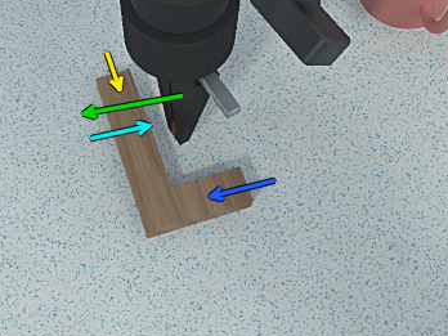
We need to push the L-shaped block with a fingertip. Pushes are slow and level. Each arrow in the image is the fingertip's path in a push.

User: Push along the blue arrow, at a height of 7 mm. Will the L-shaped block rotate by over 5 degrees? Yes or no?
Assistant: Yes
